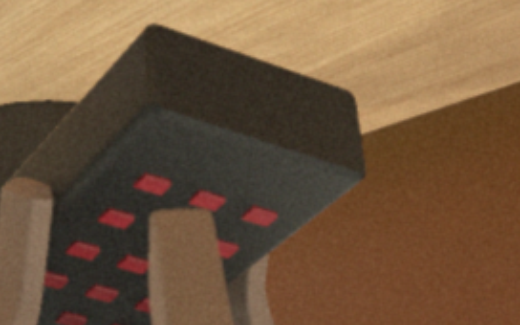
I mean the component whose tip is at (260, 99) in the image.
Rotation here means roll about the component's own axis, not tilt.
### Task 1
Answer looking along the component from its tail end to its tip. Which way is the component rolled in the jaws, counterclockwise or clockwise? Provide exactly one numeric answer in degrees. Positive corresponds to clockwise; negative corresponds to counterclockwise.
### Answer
-16.0
